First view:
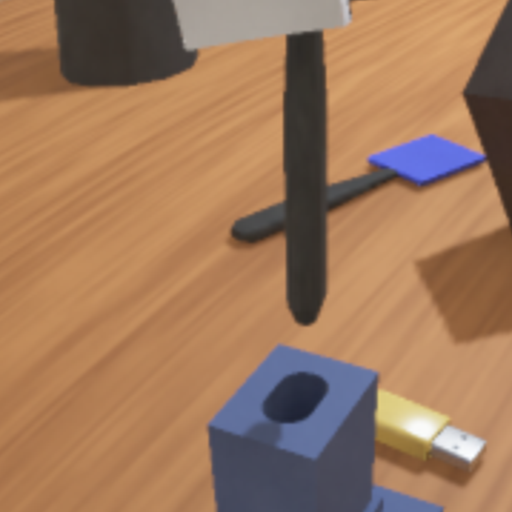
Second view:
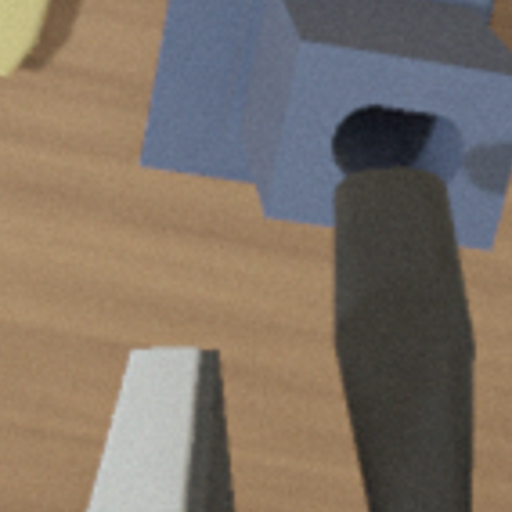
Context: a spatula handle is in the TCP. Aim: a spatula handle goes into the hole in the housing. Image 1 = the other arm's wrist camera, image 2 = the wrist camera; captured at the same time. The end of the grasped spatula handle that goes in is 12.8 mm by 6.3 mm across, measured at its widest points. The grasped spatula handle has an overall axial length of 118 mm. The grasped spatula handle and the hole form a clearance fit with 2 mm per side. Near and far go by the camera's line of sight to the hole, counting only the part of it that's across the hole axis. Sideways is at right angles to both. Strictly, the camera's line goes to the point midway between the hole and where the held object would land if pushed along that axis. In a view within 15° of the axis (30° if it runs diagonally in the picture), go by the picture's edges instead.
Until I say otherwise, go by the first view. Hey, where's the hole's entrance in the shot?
[295, 397]

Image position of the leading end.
[308, 316]

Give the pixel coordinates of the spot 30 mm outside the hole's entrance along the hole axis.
[293, 263]

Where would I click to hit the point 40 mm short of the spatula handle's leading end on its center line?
[305, 107]

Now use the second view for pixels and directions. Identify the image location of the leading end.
[389, 184]

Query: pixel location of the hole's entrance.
[398, 149]

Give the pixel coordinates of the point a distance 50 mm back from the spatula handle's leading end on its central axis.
[410, 406]

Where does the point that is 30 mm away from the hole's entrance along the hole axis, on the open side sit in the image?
[446, 240]

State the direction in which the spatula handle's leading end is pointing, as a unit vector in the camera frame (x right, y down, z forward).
[0.02, -0.39, 0.92]

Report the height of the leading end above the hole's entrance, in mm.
16.5 mm

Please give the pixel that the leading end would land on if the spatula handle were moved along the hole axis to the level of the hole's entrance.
[367, 138]

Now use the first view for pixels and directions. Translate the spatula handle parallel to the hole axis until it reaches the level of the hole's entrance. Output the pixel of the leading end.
[308, 386]

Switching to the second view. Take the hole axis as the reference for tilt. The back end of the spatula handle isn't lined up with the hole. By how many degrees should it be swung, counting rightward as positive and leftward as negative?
+7°

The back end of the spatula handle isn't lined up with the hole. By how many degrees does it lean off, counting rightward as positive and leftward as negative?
-7°

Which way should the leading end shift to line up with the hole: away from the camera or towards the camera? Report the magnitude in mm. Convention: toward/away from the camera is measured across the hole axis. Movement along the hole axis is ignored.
Away, 3.1 mm

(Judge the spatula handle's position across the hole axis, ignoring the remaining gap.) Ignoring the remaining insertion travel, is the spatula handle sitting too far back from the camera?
No.

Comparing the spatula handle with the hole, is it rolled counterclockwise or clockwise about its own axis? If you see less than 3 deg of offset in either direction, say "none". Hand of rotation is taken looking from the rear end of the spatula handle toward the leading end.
Counterclockwise

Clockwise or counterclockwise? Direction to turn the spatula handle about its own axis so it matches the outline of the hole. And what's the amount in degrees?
Clockwise, 14 deg

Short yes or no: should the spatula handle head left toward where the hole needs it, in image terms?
No

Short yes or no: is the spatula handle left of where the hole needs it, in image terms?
Yes

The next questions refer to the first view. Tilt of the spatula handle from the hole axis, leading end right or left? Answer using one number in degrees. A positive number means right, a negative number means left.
0
